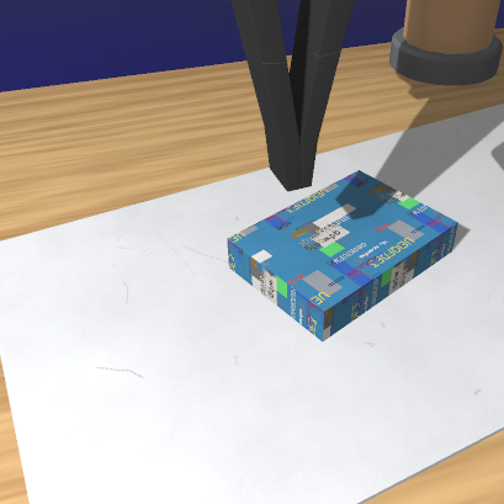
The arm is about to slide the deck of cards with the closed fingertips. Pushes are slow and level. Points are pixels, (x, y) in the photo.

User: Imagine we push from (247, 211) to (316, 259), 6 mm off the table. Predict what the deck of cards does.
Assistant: It slides, and turns counterclockwise by about 25° (seen from above).

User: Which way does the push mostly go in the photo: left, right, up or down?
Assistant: right
